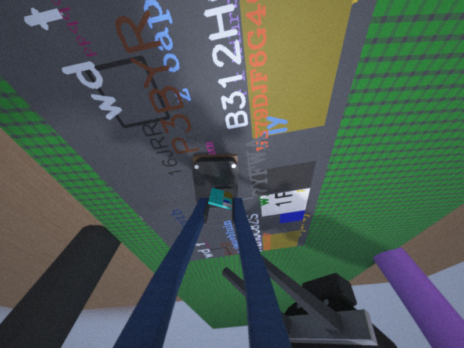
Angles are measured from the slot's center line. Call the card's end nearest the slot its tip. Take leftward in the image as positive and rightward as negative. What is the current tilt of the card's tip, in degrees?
-3°

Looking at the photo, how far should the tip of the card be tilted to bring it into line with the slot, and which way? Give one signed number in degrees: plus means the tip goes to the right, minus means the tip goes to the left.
-3°

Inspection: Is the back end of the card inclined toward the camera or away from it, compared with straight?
The back end is inclined 7° toward the camera.

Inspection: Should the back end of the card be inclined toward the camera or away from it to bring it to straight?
The back end should be inclined 7° away from the camera.

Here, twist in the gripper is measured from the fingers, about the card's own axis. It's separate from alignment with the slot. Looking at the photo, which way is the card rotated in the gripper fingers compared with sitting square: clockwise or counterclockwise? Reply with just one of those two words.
clockwise

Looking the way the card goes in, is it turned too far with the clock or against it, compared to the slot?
With it

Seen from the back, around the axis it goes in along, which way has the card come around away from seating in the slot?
Clockwise

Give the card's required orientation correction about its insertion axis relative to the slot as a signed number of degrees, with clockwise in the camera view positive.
-18°
